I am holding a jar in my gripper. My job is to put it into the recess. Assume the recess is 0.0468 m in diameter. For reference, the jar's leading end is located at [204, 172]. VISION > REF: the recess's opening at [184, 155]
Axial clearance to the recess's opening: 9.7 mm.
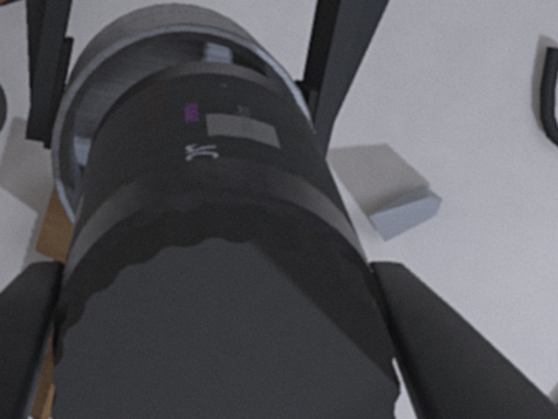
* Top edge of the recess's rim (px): [184, 41]
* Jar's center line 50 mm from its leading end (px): [214, 280]
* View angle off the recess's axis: 13°
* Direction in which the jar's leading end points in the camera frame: [-0.02, -0.24, 0.97]
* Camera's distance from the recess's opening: 23.8 cm
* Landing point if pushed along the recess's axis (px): [200, 161]
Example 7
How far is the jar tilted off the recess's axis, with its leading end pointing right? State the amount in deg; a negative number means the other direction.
+2
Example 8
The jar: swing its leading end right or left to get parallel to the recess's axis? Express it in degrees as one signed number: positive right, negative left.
-2
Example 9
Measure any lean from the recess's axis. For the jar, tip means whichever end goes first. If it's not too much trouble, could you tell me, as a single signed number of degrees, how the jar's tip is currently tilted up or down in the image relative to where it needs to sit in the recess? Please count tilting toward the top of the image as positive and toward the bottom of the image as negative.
+6°
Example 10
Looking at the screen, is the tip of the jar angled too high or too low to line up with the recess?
Too high
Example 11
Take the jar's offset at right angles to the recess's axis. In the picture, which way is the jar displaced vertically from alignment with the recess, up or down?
Down
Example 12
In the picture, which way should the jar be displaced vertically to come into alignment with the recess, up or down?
Up
